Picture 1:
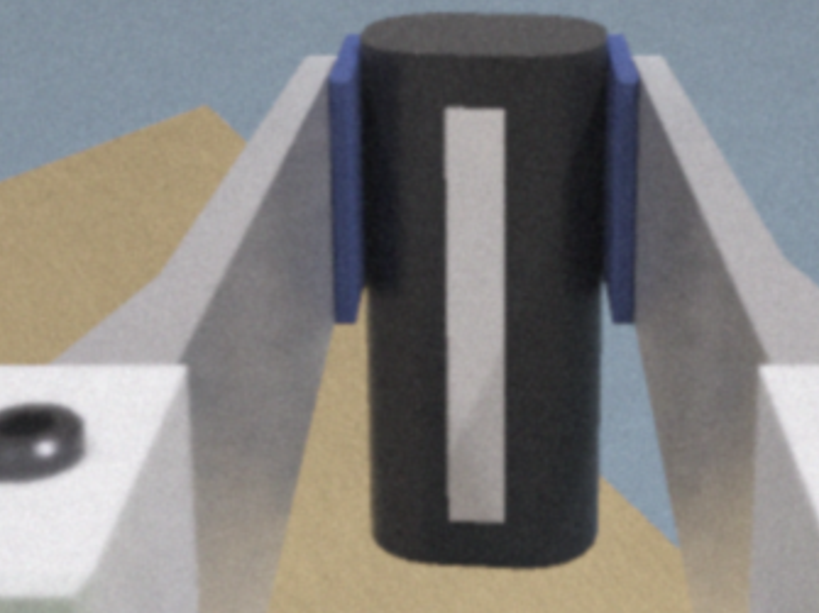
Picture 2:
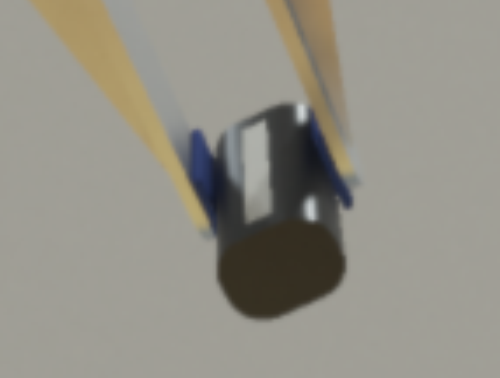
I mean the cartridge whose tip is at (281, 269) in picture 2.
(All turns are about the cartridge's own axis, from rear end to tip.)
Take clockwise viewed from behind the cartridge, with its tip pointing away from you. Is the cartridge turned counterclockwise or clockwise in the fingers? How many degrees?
Clockwise, 5°
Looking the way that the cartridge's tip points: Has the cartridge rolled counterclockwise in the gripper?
No
